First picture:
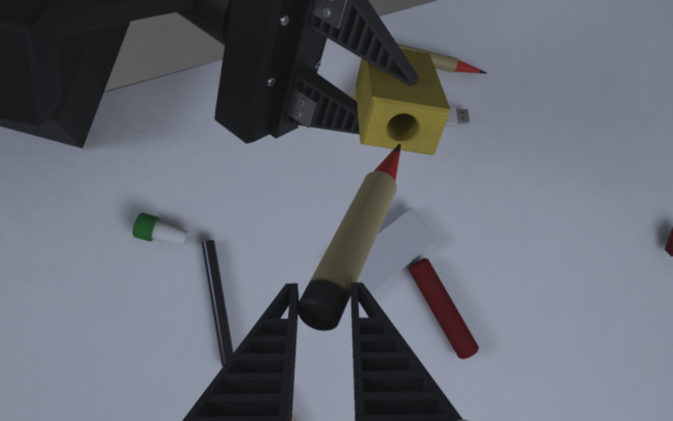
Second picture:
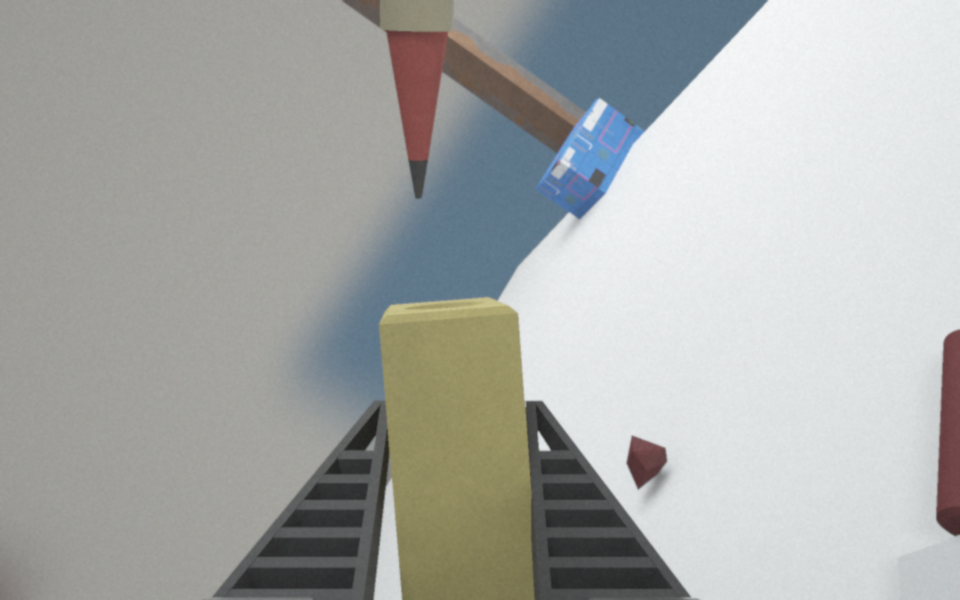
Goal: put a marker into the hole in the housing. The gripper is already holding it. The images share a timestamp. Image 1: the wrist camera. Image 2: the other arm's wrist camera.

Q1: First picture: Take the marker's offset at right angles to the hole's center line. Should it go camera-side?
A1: No.
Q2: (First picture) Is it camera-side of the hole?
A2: Yes.
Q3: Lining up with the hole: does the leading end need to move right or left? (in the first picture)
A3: Right
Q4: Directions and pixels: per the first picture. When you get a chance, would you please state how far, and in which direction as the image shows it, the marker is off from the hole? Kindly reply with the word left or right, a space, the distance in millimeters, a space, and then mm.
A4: left 2.6 mm
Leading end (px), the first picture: (399, 145)
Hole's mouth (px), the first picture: (402, 128)
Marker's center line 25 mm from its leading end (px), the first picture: (383, 177)
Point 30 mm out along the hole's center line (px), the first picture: (410, 165)
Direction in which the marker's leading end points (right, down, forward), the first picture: [0.33, -0.59, 0.73]
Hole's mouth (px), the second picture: (444, 305)
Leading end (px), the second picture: (418, 197)
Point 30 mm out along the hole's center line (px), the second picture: (432, 154)
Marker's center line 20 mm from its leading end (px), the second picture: (417, 90)
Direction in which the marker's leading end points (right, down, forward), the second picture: [-0.02, 0.93, 0.38]
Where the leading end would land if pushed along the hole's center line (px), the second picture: (427, 308)
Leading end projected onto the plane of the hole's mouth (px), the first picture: (394, 120)
